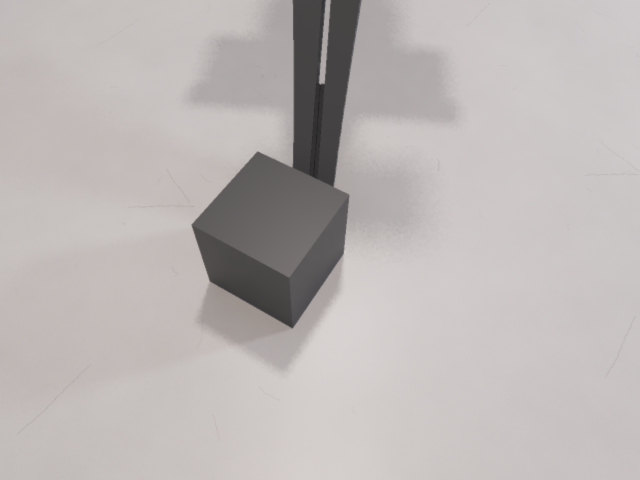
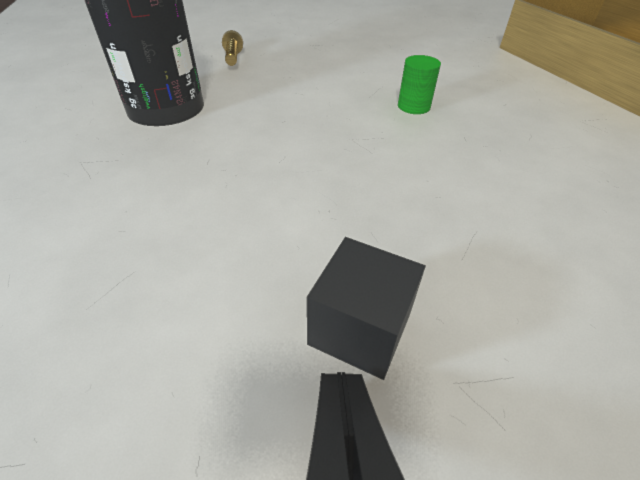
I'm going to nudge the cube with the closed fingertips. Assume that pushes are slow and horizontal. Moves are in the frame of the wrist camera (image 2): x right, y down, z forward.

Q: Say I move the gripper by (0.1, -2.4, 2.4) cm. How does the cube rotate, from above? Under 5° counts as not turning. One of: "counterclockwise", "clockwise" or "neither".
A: clockwise
